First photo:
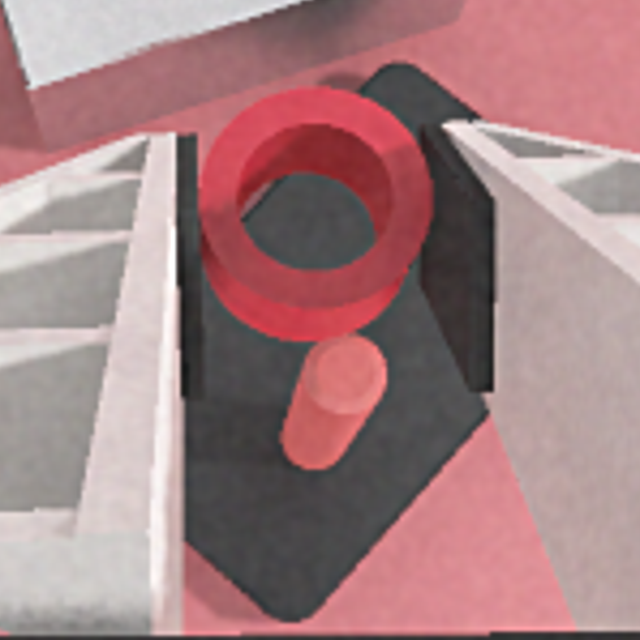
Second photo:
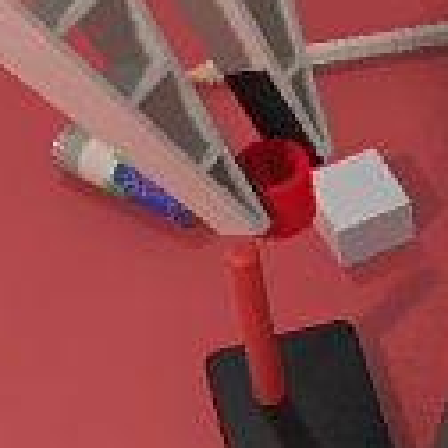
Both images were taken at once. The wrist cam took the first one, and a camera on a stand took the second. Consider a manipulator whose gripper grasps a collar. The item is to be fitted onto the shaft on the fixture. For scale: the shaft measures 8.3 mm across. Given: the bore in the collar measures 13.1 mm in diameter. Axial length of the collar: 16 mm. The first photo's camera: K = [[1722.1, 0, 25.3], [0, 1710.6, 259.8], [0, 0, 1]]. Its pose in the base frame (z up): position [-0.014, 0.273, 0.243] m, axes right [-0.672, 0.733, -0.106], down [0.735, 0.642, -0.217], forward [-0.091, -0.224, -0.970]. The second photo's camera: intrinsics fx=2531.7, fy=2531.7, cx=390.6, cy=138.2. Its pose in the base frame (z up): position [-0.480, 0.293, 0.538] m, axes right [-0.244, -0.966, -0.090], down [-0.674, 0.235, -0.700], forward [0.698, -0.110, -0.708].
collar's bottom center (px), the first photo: [304, 239]
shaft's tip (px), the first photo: [345, 371]
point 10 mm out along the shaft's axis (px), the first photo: [353, 355]
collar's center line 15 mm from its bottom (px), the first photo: [313, 199]
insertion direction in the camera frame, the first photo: [0.11, 0.22, 0.97]
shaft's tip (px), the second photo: [242, 249]
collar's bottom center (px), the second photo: [278, 211]
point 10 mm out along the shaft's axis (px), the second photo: [236, 222]
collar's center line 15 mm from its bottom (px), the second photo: [270, 169]
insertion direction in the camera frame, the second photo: [0.09, 0.70, 0.71]
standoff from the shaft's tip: 15.1 mm
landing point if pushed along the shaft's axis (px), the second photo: [285, 252]
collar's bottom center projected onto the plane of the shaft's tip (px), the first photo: [297, 273]
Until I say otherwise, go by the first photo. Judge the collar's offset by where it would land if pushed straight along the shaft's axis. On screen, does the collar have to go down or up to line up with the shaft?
Down
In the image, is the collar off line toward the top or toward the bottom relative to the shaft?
Toward the top
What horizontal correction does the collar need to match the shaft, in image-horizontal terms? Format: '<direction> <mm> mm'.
right 4.5 mm
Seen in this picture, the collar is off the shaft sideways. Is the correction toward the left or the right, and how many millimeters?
Toward the right, 4.5 mm
